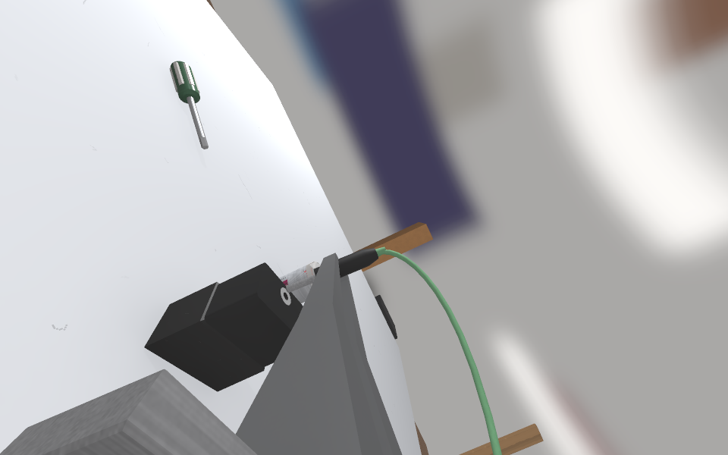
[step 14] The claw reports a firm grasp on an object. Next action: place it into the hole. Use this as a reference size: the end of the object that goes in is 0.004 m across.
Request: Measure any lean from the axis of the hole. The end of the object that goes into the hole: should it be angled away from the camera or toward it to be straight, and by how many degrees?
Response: Away from the camera, 12°
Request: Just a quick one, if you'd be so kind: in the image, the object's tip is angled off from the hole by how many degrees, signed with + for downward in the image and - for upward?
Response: -3°
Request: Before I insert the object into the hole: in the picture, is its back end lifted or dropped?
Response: Dropped
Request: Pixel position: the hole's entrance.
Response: (285, 296)
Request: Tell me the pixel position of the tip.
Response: (286, 289)
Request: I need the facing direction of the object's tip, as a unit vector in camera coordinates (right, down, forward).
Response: [-0.92, 0.36, -0.15]
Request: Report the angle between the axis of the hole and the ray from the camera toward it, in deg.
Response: 66°
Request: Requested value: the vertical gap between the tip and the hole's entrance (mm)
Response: 1.6 mm
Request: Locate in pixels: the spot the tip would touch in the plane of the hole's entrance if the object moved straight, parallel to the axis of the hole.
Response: (284, 291)
